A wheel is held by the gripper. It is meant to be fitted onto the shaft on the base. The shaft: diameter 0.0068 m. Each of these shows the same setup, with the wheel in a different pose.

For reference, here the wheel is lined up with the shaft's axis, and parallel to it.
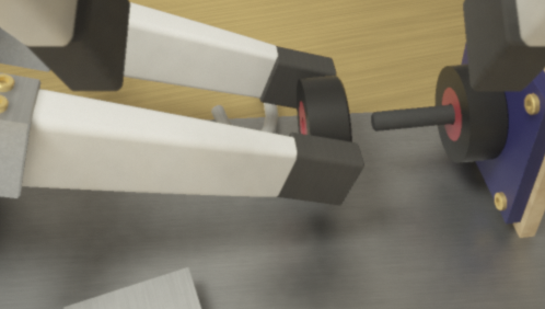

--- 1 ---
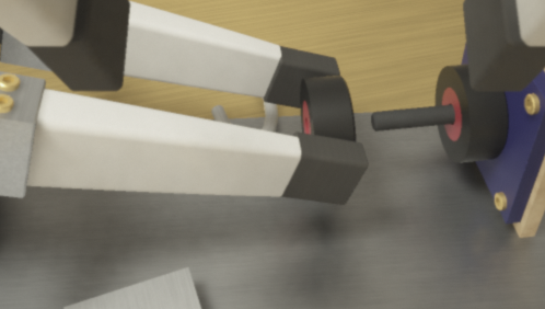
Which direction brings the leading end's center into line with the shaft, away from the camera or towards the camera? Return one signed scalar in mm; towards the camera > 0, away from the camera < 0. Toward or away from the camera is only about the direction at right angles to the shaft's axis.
0.0

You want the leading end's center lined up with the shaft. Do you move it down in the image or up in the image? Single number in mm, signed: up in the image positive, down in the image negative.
0.0

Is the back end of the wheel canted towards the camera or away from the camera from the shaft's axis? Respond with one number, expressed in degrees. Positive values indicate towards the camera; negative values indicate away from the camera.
0
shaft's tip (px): (372, 121)

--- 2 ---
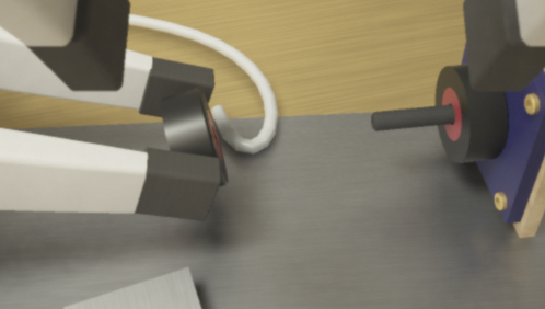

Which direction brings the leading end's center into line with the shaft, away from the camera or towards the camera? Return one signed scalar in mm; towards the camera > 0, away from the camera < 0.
1.5

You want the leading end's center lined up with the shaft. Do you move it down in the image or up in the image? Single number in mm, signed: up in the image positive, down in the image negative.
-0.4

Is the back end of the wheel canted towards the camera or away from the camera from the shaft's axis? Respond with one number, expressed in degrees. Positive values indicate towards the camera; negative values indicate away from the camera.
-2
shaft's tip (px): (372, 121)

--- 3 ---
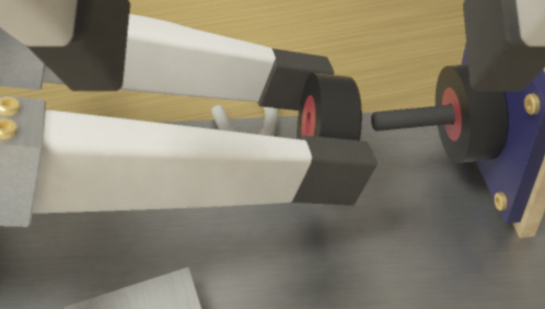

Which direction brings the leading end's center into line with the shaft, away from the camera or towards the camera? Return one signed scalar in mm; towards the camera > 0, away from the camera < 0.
-2.5

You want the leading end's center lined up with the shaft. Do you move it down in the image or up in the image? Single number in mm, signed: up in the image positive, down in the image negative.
0.7

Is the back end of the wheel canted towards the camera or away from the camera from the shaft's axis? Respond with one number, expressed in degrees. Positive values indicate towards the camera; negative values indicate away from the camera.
7
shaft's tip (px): (372, 121)

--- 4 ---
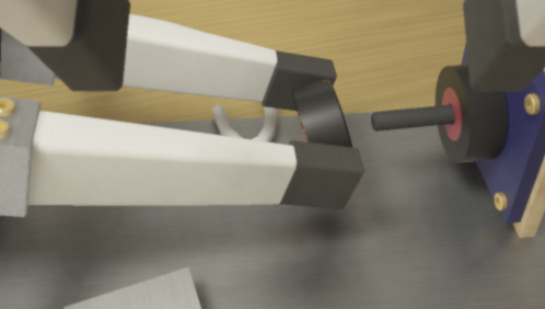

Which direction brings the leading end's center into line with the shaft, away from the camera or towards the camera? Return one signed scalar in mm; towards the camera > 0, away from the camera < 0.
1.7

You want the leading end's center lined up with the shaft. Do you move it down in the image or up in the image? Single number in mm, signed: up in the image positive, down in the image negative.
0.5

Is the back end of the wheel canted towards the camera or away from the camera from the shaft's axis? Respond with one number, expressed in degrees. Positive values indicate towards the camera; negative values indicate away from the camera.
-5
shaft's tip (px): (372, 121)

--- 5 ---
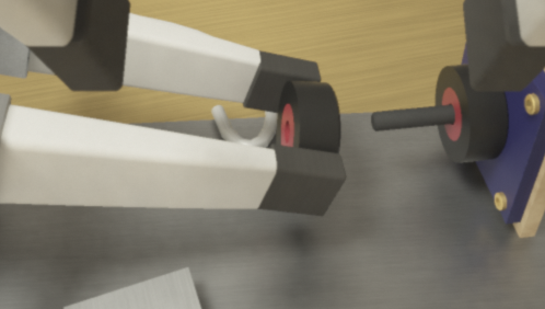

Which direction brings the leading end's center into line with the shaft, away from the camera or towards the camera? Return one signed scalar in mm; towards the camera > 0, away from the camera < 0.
-2.9

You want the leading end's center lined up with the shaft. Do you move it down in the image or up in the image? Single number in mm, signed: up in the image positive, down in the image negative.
2.2

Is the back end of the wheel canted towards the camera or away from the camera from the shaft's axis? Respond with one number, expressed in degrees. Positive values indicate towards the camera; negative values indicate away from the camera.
8
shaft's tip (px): (372, 121)
